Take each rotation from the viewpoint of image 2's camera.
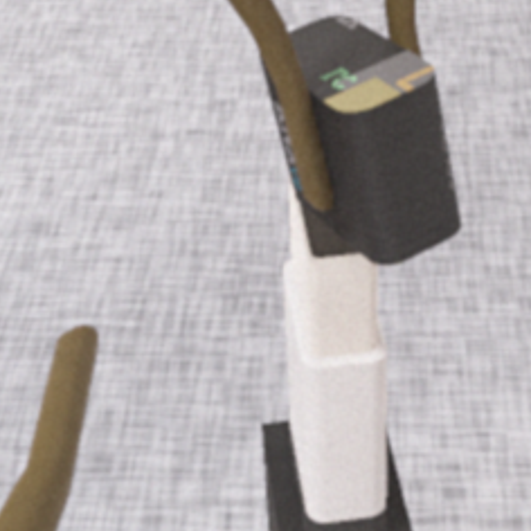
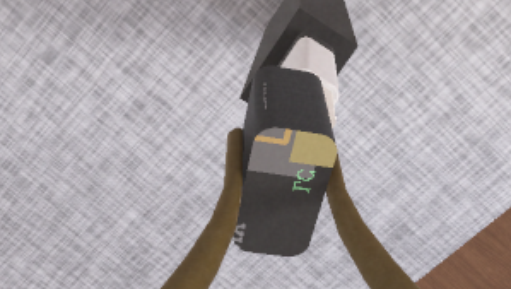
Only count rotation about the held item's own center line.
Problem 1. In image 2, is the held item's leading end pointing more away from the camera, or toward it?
Away
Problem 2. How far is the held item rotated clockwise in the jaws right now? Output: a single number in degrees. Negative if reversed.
+7
